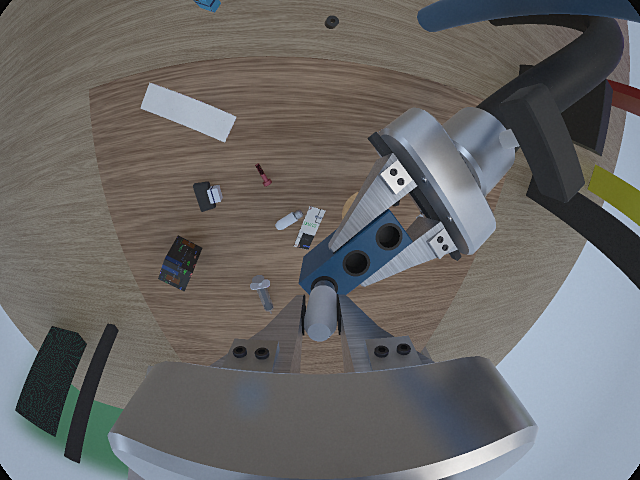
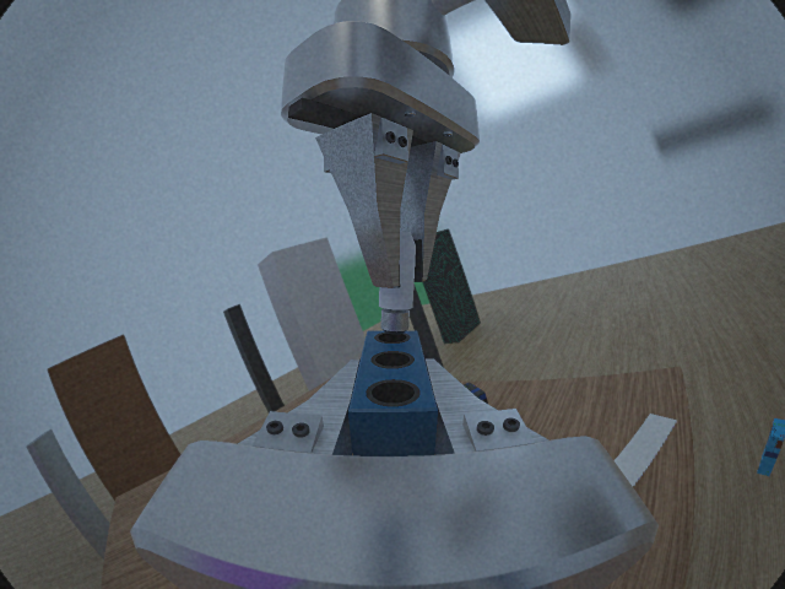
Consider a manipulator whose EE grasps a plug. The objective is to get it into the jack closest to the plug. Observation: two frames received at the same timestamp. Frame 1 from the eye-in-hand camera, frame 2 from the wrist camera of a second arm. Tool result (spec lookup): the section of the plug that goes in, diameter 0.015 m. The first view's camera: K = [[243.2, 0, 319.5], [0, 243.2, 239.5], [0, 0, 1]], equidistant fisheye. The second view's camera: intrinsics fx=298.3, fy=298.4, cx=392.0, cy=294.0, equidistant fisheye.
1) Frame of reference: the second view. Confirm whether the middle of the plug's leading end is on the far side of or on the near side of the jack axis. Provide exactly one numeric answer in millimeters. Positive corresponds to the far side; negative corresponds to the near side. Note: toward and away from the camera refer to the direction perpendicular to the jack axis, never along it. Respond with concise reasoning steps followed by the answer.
The second view: tip at (394, 331), jack at (392, 337)
The first view: tip at (324, 288), jack at (324, 288)
Let g be the gap along the axis, d the offset away from the second view's camera, and s the offset to the right in the second view
s ≈ 1.2 mm
In the second view it looks 3.0 mm out along the axis: 0.94 g + 0.34 d = 3.0
In the first view it looks 0.0 mm across the axis (right is positive): -0.8 d - 0.61 s = 0.0
Solving: g = 3.5 mm, d = -0.9 mm
Final answer: -0.9

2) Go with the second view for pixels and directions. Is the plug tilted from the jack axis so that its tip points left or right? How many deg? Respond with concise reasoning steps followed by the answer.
Tip at (394, 331)
20 mm back along its center line: (396, 295)
If it were straight, that would be at (394, 295)
The difference has a component of 2.0 px right
At about 1.91 px/mm, that's 2.0 / 1.91 = 1.0 mm
Its rear end leans asin(1.0 / 20) = 3° that way, so its tip points left
Final answer: left, 3°

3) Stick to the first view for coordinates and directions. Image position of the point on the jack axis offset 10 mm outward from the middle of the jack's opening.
(324, 294)

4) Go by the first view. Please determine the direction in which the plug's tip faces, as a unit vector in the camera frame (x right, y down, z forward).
[0.07, -0.24, 0.97]

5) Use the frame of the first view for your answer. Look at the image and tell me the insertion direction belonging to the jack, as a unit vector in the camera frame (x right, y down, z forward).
[0.00, -0.25, 0.97]

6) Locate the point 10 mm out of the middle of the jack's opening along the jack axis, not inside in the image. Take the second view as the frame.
(392, 319)

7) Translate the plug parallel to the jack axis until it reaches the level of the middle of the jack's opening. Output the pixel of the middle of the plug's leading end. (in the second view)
(394, 337)

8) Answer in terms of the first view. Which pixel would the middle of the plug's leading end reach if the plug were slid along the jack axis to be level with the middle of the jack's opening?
(324, 286)

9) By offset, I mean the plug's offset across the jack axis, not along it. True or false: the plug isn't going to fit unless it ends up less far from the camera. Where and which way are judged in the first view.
False

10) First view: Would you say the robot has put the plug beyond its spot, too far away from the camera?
No
